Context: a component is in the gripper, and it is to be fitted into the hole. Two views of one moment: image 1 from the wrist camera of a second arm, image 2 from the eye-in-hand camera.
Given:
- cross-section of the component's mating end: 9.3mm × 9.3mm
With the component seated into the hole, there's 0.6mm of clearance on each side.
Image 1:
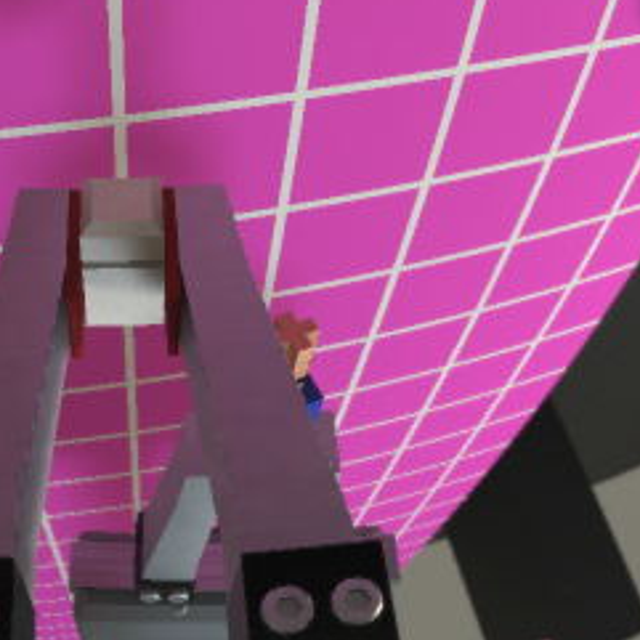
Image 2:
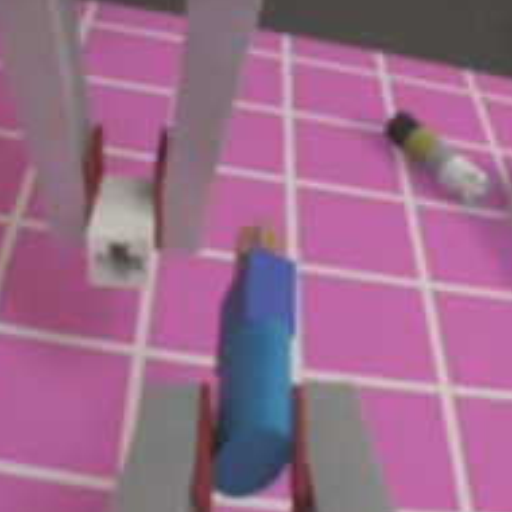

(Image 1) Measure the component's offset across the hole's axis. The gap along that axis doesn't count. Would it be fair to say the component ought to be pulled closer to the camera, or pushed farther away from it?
pushed

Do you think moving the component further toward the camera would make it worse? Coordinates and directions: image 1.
Yes

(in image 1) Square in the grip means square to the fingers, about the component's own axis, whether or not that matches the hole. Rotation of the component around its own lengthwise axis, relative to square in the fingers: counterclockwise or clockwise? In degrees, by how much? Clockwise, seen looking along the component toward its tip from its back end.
clockwise, 23°

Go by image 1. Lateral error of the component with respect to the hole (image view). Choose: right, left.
Right

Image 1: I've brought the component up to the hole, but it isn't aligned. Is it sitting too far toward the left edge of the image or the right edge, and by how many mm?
The right edge, 31.6 mm

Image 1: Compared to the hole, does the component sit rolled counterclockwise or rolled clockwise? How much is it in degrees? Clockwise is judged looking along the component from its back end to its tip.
clockwise, 19°

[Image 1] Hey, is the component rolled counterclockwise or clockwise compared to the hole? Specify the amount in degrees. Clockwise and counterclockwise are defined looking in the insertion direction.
clockwise, 19°
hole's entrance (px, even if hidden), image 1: (124, 295)
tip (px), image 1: (294, 331)
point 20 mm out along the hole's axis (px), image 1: (127, 354)
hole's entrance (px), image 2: (118, 262)
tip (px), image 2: (259, 235)
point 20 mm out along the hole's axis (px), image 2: (105, 322)
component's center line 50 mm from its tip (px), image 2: (251, 412)
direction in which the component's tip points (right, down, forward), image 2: [-0.01, -0.54, 0.84]
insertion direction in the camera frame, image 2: [-0.03, -0.52, 0.85]
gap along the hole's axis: 0.3 mm
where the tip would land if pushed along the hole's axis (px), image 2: (259, 234)
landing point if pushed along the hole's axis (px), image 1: (294, 330)
